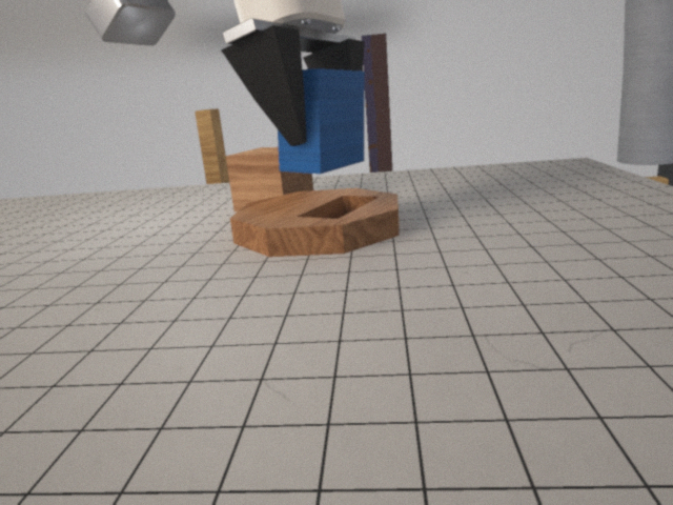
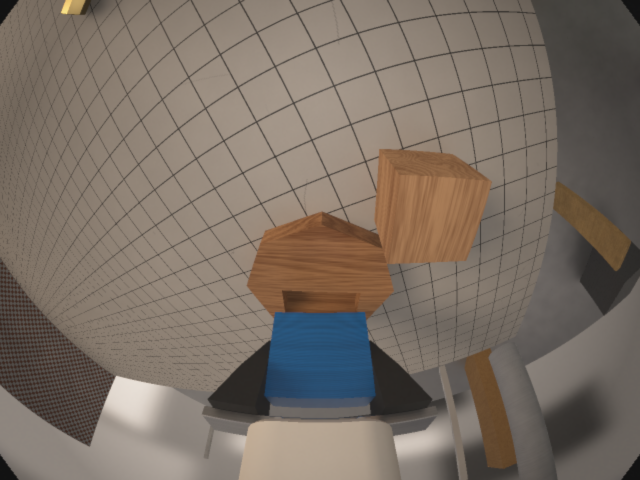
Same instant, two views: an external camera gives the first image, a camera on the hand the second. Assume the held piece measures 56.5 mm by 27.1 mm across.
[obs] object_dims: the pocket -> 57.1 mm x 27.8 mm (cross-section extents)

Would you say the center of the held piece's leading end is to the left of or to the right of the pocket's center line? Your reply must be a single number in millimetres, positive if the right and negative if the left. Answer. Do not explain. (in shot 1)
-8
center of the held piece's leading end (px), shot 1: [324, 165]
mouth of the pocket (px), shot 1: [340, 206]
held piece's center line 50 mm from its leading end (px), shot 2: [319, 396]
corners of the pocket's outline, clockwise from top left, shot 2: [281, 290], [360, 292], [355, 315], [285, 313]
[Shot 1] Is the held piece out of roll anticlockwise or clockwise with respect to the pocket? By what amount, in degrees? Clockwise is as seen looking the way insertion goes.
anticlockwise, 0.9°
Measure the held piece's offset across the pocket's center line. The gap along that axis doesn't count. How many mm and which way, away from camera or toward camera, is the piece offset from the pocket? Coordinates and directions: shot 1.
5 mm away from the camera.
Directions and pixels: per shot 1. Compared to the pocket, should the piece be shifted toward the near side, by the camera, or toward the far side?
Toward the near side, 5 mm.
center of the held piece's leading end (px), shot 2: [319, 323]
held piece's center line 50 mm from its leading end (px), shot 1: [322, 78]
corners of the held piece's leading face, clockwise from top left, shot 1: [279, 171], [327, 159], [364, 161], [320, 174]
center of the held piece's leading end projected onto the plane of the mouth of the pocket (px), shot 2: [321, 296]
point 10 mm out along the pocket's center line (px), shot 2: [320, 314]
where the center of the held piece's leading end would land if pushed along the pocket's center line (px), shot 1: [327, 205]
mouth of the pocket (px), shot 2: [320, 304]
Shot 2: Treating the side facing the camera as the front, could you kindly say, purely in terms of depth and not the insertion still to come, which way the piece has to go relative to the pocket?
Toward the back
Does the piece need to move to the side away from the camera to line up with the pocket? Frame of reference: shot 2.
Yes
